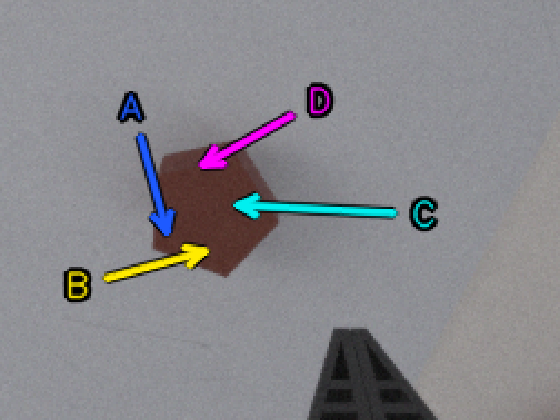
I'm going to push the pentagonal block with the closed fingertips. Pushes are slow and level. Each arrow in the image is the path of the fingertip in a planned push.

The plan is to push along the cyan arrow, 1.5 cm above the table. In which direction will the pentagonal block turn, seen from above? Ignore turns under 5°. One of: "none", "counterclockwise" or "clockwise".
none
